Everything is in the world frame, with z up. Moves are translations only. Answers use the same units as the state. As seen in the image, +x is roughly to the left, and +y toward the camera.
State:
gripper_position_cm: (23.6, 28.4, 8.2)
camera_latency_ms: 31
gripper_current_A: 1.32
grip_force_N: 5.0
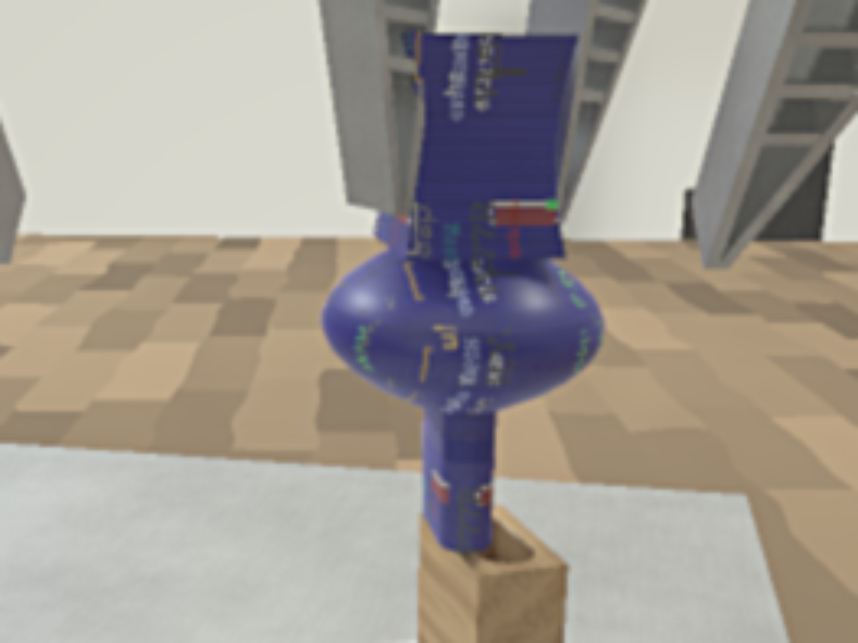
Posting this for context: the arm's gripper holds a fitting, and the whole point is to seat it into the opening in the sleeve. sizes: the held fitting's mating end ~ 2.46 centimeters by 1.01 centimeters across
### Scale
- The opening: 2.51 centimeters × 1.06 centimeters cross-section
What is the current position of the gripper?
(23.6, 28.4, 8.2)
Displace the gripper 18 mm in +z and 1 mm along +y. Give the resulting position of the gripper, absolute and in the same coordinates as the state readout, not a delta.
(23.6, 28.5, 10.0)
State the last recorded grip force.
5.0 N
